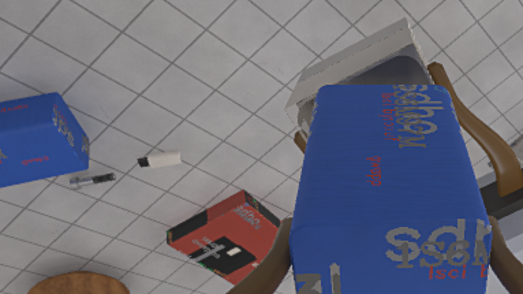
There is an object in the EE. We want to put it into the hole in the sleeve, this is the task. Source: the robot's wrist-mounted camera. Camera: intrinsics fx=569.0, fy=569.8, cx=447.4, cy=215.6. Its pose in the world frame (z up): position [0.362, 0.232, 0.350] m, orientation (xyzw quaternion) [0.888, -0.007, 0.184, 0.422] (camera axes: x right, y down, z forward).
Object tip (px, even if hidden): (384, 127)
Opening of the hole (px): (374, 123)
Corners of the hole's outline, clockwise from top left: (289, 111), (411, 47), (455, 135), (340, 192)
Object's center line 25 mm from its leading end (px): (386, 162)
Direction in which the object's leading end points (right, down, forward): [-0.12, -0.56, 0.82]
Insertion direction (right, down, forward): [-0.11, -0.46, 0.88]
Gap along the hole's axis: 17 mm
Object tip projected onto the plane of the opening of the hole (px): (383, 113)

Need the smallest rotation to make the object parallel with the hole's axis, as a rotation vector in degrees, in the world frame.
[-7, -1, -2]

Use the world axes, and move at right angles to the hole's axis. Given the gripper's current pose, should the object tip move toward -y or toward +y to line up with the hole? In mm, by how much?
-y, 4 mm

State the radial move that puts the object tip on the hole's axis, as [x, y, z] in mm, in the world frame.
[-3.6, -4.0, 0.7]

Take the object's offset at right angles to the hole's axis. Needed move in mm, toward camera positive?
-4 mm

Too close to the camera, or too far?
Too close.

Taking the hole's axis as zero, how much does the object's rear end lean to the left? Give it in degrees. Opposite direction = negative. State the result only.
-1

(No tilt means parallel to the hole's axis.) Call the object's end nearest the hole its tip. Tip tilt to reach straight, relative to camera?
7° away from the camera.

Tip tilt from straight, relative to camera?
7° toward the camera.

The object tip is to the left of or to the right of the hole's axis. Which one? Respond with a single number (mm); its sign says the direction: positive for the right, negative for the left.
4

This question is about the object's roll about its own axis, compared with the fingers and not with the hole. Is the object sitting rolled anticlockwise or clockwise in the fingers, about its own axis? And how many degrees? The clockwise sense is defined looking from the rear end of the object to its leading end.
0°

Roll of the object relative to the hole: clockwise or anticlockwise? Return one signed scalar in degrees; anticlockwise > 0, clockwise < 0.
-28

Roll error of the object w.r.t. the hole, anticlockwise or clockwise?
Clockwise
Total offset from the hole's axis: 5 mm
